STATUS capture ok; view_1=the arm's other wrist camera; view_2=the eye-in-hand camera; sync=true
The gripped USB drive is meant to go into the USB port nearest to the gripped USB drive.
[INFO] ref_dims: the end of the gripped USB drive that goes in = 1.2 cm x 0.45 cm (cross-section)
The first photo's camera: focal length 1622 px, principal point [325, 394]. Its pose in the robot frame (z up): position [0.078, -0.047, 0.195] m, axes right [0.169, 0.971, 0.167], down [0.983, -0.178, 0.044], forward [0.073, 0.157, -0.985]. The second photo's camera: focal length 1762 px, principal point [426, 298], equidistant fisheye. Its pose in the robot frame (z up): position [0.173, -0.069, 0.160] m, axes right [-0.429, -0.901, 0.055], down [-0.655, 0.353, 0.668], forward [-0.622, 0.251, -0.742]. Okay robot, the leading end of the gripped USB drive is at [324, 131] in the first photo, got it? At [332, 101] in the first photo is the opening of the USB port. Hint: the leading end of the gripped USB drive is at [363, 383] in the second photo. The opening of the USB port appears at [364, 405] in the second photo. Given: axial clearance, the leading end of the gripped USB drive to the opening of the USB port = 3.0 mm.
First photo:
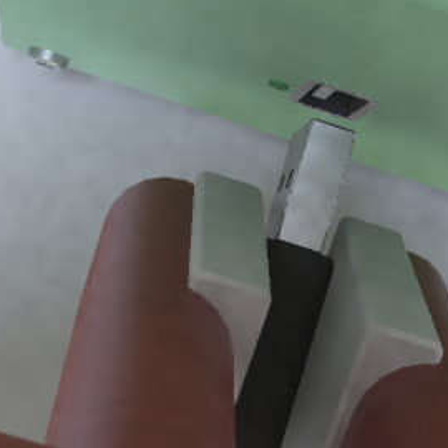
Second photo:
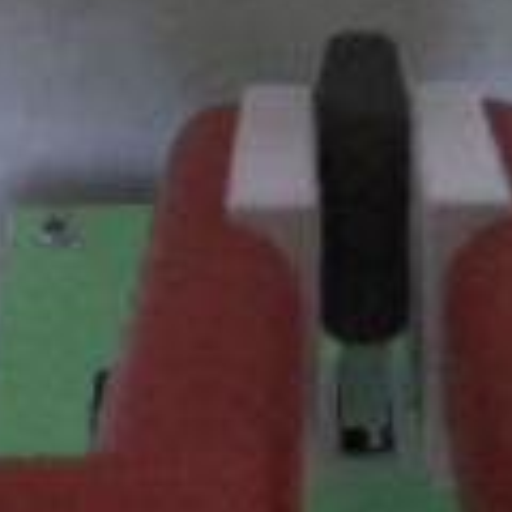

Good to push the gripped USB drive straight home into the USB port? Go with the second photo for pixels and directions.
Yes. It's lined up and straight, so slide it straight in.
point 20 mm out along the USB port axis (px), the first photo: [272, 299]
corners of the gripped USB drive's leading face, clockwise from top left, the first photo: [293, 131], [312, 116], [358, 131], [335, 145]
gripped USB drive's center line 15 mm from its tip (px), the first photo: [280, 280]
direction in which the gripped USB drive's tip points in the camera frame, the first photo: [0.28, -0.96, 0.01]
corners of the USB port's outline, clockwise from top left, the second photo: [336, 360], [389, 359], [394, 452], [339, 454]
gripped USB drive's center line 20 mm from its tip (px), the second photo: [362, 223]
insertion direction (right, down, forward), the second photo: [-0.02, 0.74, 0.67]
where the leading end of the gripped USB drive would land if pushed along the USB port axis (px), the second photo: [363, 405]
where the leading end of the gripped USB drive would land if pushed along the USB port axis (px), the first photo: [333, 101]

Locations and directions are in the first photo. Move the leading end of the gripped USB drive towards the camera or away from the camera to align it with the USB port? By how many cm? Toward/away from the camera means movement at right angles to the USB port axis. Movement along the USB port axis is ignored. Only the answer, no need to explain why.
0.0 cm
